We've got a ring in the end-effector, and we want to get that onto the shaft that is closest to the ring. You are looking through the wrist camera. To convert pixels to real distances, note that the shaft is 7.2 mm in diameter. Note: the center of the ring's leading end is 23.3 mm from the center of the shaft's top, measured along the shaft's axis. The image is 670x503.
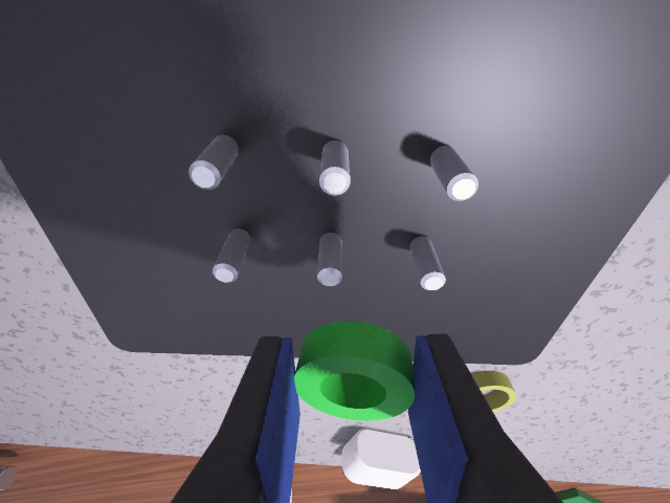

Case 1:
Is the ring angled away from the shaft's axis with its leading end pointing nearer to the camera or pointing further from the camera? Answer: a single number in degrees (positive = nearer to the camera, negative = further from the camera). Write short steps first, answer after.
If it were straight, the ring would be seen about 56° from end-on
It's seen about 56° from end-on
Its tail end leans 56 - 56 = 0°
=> 0

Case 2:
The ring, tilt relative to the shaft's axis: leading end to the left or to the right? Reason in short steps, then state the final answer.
Leading end at (355, 356)
10 mm back along its center line: (352, 397)
If it were straight, that would be at (358, 397)
The difference has a component of 6.1 px to the left
At about 4.75 px/mm, that's 6.1 / 4.75 = 1.3 mm
Its tail end leans asin(1.3 / 10) = 7° that way, so its leading end points to the right
=> right

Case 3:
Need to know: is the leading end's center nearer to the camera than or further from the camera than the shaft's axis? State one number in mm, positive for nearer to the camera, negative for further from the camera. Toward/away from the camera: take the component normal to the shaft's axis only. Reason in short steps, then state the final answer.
Leading end at (355, 356), shaft at (329, 279)
Gap along the axis ≈ 23.3 mm
Pushed straight on, it lands at (352, 287)
Its miss has a component of 7.9 px further from the camera
Scale that way ≈ 2.53 px/mm
Offset = 7.9 / 2.53 = 3.1 mm
=> -3.1
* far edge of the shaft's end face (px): (330, 286)
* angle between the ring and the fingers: 14°
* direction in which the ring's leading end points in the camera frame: [0.13, -0.61, 0.78]
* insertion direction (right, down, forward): [0.01, -0.61, 0.80]
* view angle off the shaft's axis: 43°
